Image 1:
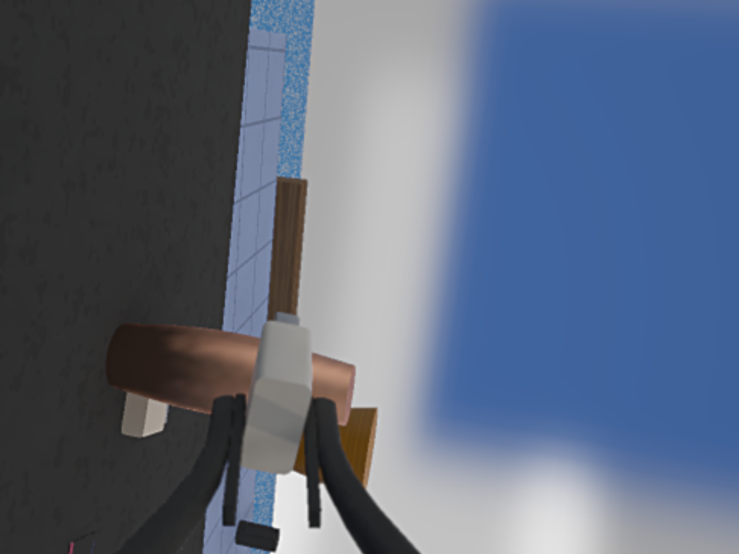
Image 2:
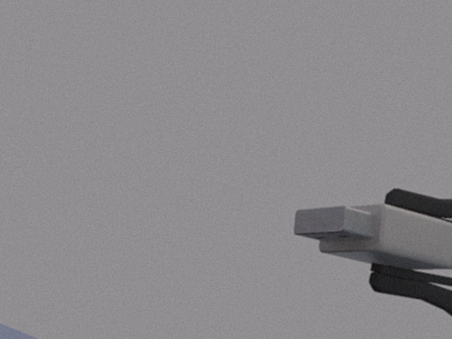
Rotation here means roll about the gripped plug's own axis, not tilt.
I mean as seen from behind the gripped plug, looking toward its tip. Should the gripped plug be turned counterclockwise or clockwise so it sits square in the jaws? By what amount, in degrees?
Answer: Counterclockwise, 10.2°
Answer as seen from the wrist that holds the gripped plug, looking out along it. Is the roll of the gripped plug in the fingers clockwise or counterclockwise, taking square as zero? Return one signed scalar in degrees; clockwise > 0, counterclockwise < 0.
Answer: +10.2
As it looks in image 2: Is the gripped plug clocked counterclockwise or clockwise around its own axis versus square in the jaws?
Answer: Counterclockwise
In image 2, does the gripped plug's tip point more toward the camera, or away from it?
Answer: Toward
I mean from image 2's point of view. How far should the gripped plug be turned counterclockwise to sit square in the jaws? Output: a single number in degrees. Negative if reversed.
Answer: -10.2
